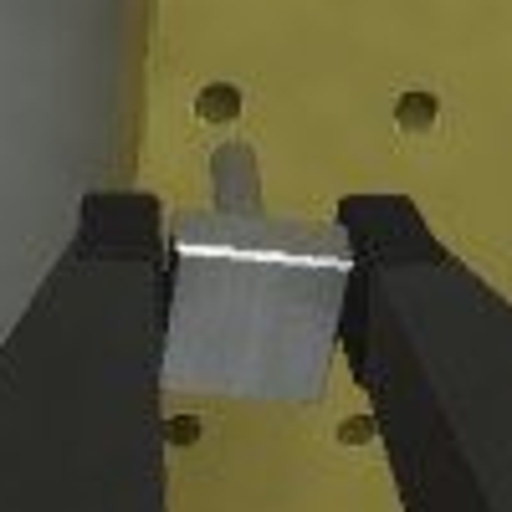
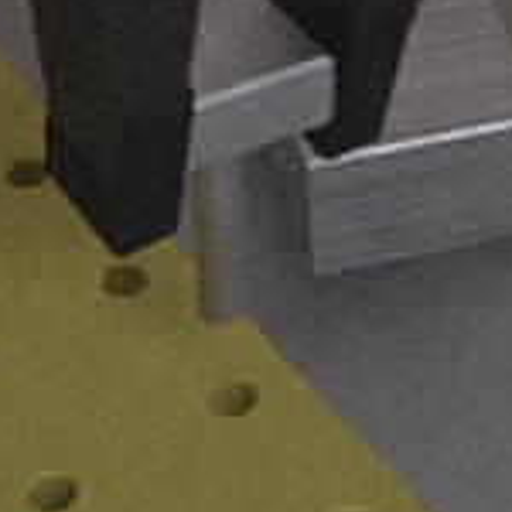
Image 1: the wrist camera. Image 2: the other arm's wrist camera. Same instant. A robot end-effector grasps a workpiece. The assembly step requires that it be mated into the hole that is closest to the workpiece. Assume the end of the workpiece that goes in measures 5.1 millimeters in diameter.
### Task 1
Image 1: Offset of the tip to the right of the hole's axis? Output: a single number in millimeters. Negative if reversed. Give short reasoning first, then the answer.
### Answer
Tip at (233, 161), hole at (218, 106)
Gap along the axis ≈ 13.2 mm
Pushed straight in, it lands at (218, 106)
Its miss has a component of 0.7 px left
Scale that way ≈ 8.67 px/mm
Offset = 0.7 / 8.67 = 0.1 mm
Answer: -0.1
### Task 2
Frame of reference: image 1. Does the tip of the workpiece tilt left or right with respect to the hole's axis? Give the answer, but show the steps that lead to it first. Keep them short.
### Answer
Tip at (233, 161)
30 mm back along its center line: (250, 318)
If it were straight, that would be at (276, 316)
The difference has a component of 25.6 px left
At about 10.86 px/mm, that's 25.6 / 10.86 = 2.4 mm
Its rear end leans asin(2.4 / 30) = 5° that way, so its tip points right
Answer: right
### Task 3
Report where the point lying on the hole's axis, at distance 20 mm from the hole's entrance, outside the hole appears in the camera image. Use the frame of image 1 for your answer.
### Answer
(242, 191)
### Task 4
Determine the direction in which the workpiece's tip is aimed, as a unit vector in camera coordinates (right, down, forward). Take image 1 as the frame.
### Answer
[0.02, -0.48, 0.88]
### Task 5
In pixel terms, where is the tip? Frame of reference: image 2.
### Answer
(221, 309)
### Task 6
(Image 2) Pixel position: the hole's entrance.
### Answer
(231, 397)
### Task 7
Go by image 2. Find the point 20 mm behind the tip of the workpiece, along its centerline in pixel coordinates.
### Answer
(216, 148)
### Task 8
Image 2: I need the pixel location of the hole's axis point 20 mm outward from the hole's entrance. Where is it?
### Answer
(215, 261)
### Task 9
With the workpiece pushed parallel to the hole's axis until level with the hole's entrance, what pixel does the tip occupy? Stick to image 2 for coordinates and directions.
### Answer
(231, 396)
